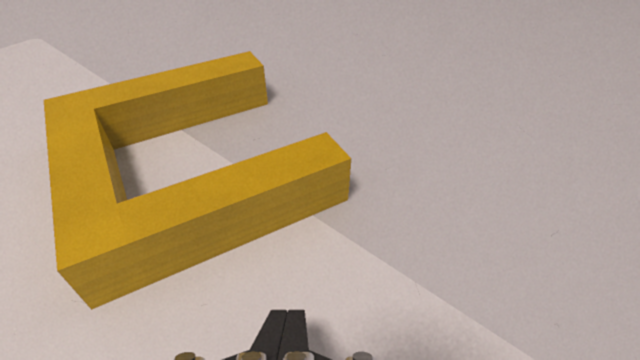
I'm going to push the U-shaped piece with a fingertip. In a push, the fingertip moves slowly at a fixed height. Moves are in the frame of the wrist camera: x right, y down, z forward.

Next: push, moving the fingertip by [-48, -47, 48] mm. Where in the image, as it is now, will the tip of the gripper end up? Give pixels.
[192, 187]

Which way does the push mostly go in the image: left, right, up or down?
up

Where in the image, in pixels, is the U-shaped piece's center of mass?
[167, 155]

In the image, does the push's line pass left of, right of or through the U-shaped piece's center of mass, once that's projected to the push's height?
Through it

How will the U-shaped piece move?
It slides along with almost no turn.

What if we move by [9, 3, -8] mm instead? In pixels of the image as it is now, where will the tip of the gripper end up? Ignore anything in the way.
[315, 354]

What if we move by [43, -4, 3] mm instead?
[414, 317]

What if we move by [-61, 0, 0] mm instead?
[103, 332]
